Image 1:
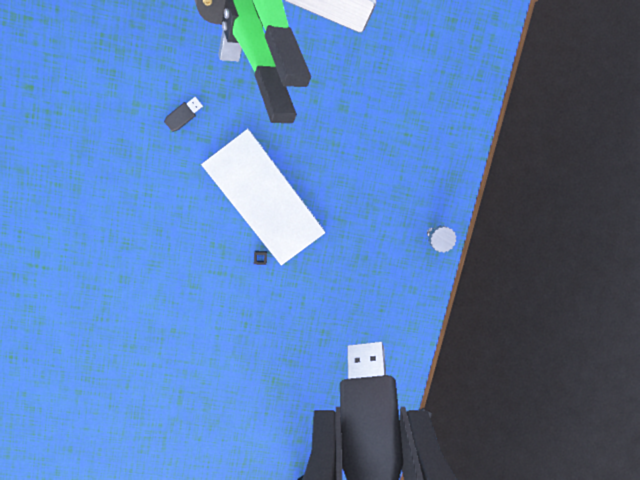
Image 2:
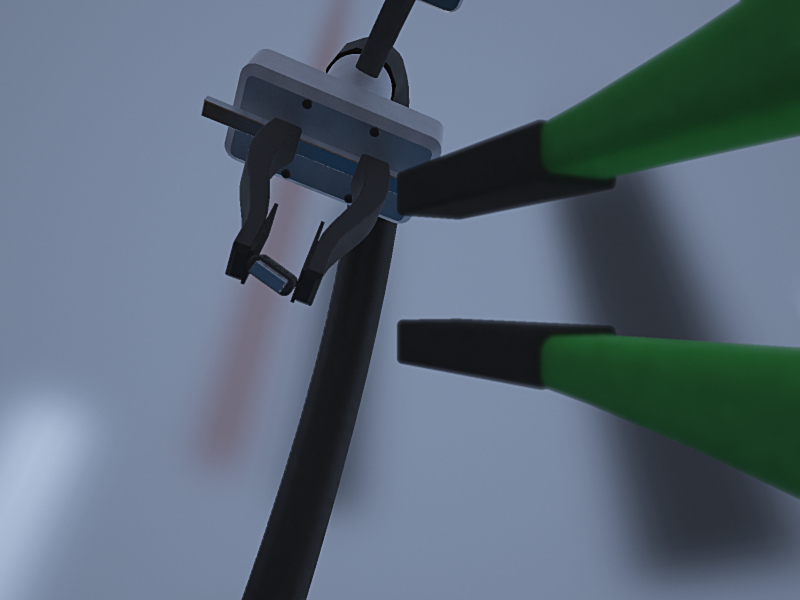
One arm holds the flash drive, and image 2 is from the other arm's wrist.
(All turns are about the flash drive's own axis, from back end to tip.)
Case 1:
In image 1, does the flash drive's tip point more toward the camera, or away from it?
Away

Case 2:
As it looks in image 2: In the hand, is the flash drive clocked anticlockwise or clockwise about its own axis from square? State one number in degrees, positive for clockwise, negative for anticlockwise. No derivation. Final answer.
15.5
